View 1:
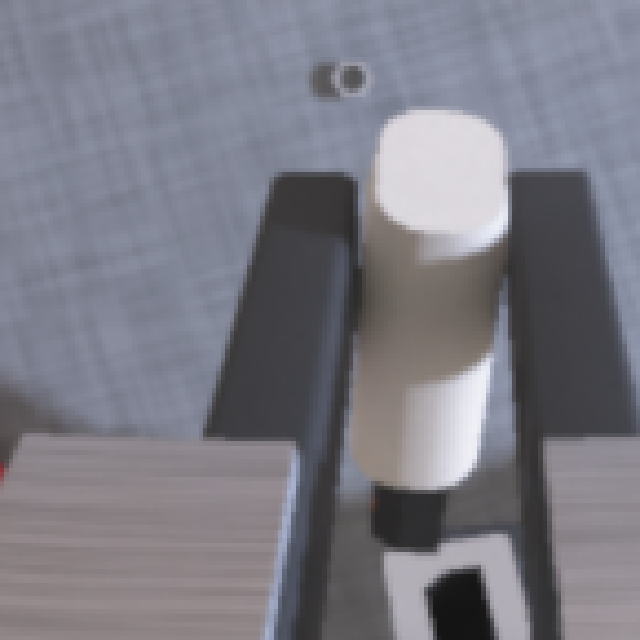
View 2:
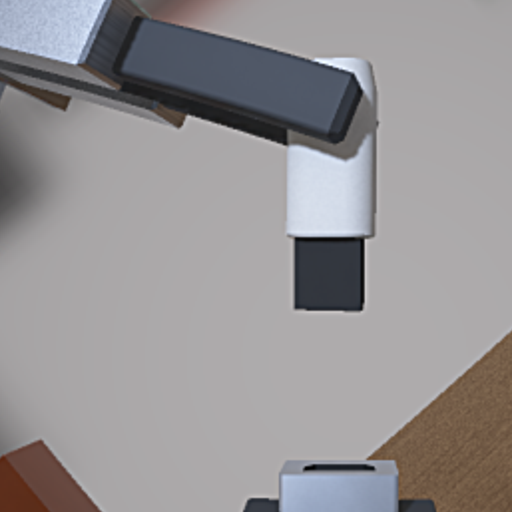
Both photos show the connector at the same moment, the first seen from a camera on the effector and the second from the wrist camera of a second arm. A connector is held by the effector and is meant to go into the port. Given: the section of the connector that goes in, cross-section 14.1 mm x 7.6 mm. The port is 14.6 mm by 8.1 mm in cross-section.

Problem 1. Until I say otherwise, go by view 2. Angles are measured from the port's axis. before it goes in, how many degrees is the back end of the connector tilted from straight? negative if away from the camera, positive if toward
+6.9°

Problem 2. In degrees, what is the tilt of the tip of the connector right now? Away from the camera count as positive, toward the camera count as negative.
+6.9°

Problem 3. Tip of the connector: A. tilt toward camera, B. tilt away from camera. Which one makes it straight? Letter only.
A

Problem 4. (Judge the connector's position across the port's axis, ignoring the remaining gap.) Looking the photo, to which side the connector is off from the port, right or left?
Left

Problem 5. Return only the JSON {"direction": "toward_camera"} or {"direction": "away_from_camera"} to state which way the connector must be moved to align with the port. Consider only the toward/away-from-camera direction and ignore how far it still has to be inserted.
{"direction": "toward_camera"}
